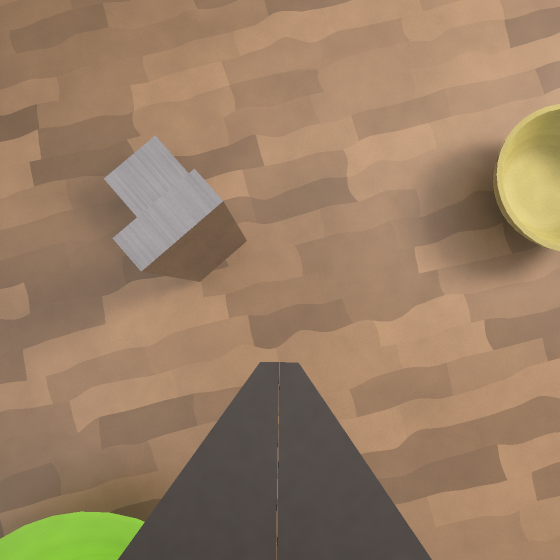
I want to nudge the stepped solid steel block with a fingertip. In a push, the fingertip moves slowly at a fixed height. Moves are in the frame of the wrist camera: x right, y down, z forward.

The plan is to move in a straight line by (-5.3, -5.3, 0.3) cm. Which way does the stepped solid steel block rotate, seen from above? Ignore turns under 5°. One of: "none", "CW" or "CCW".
CW

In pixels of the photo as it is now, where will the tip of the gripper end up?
(141, 233)
